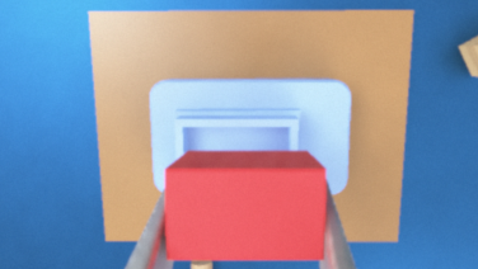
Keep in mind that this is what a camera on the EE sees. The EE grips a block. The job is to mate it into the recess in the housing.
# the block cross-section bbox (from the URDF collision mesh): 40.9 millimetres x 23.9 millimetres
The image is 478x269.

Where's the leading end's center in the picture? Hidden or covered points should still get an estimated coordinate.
(247, 184)
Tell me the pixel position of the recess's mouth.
(236, 158)
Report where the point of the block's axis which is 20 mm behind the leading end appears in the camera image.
(247, 195)
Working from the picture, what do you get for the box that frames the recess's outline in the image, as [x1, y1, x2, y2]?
[182, 127, 290, 189]
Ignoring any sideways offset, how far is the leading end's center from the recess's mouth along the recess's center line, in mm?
Hard to tell from nearly end-on: probably 14 to 34 mm. A side view would help.
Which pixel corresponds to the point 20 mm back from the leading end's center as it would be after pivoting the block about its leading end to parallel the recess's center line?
(246, 201)
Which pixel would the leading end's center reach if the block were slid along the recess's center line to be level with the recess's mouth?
(249, 167)
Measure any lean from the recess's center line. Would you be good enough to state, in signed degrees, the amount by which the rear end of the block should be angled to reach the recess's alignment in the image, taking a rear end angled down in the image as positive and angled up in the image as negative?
+5°
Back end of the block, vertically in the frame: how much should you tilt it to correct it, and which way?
5°, down
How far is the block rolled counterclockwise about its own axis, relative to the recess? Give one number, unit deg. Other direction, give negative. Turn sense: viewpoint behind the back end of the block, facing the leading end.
0
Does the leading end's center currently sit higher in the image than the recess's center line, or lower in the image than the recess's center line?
Lower
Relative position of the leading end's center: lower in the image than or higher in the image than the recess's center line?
Lower
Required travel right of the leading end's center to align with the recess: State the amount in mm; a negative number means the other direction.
-4.9
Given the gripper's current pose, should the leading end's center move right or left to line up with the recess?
Left
